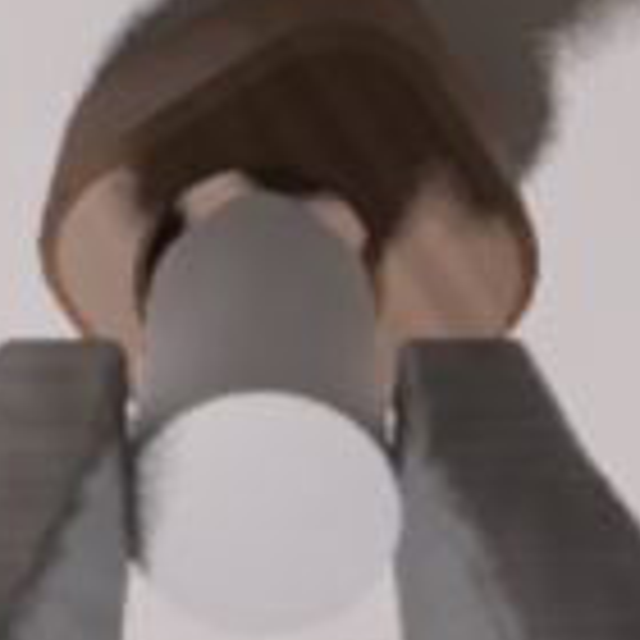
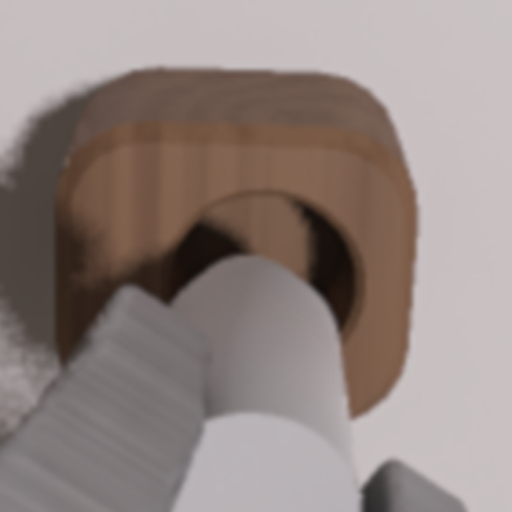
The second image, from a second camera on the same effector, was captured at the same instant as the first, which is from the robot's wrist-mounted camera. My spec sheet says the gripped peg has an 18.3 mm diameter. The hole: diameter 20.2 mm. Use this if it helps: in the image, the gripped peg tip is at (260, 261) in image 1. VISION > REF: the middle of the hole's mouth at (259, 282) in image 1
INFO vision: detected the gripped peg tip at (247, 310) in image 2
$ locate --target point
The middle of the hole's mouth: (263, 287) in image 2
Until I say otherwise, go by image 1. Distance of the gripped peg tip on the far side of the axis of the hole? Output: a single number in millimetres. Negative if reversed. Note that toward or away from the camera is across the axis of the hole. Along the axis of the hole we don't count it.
-3

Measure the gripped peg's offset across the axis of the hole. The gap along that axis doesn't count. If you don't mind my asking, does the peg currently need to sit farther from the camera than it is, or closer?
farther
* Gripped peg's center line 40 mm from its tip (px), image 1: (261, 478)
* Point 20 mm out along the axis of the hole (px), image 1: (259, 380)
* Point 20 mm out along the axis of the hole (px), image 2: (265, 361)
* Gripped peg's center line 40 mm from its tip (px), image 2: (249, 482)
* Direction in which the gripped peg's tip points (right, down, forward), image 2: [0.01, -0.42, 0.91]
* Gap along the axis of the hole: 2 mm
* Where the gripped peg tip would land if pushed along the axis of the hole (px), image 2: (247, 305)
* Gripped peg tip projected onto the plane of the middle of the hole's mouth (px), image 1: (260, 254)

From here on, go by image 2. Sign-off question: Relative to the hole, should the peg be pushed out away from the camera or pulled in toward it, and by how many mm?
In toward the camera, 2 mm
